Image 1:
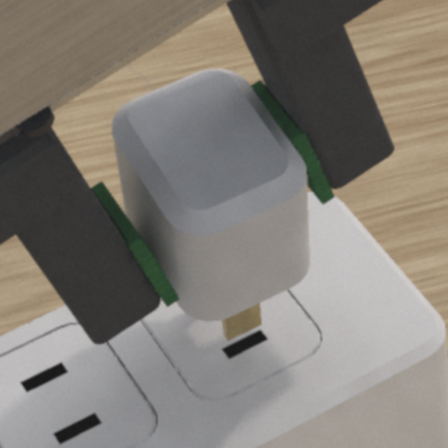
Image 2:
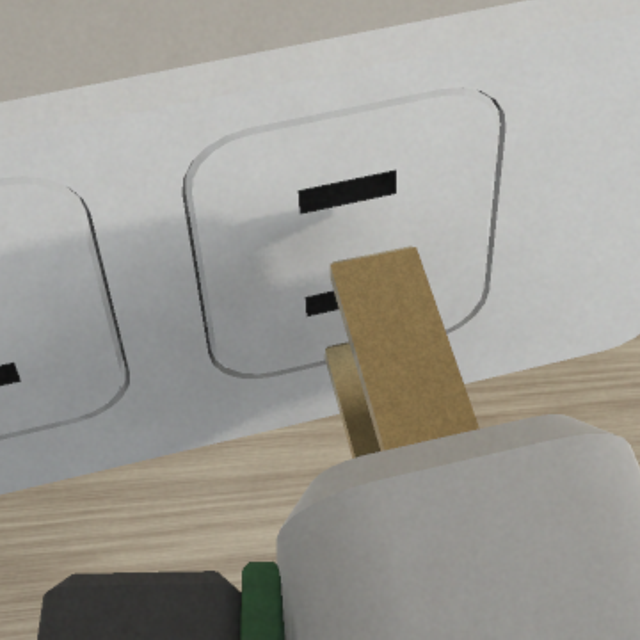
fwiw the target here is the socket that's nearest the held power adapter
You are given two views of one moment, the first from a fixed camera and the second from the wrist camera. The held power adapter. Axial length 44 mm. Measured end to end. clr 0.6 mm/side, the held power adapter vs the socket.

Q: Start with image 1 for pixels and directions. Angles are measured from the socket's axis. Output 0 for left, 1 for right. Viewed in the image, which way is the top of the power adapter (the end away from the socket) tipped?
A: 1
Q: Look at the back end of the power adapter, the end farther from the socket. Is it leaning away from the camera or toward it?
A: Toward it
